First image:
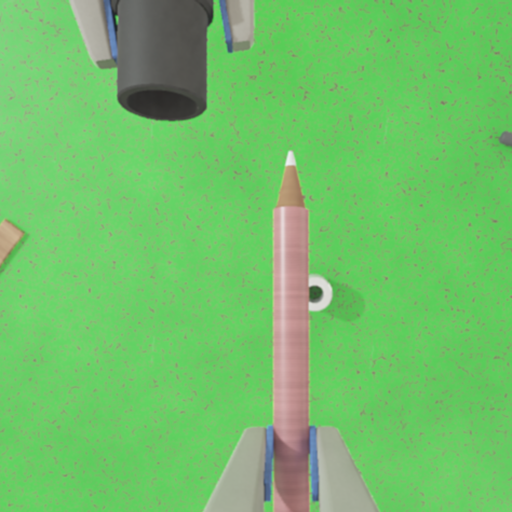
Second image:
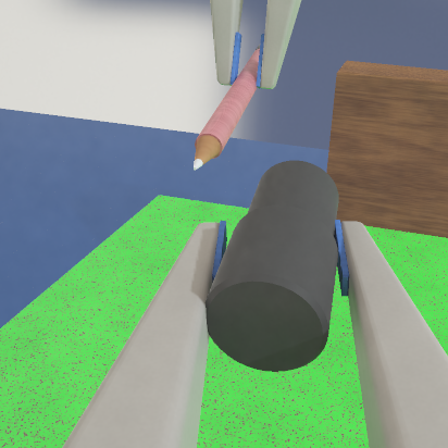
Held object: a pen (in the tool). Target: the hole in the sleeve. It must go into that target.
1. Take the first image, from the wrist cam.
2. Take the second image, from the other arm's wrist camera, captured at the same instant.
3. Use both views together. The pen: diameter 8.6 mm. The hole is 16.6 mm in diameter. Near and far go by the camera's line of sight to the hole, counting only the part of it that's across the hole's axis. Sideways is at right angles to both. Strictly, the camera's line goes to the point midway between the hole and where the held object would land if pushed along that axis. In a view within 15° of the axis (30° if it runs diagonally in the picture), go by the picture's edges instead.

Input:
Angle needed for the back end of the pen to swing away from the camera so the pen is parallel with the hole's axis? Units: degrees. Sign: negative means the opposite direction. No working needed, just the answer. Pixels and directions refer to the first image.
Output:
-1
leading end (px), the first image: [290, 151]
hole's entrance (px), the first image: [162, 105]
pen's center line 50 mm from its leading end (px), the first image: [291, 359]
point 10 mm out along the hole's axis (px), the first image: [162, 146]
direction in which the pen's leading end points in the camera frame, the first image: [0.00, -1.00, 0.03]
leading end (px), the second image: [194, 168]
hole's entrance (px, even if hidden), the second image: [297, 195]
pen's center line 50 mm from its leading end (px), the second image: [235, 102]
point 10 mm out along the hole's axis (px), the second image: [302, 176]
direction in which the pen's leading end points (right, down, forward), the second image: [-0.18, 0.41, -0.89]
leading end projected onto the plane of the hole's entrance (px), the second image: [183, 188]
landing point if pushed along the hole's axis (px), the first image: [290, 109]

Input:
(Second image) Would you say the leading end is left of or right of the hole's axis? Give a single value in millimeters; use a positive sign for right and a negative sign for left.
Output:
-28.1

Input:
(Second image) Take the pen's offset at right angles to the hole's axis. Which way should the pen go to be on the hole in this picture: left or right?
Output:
right
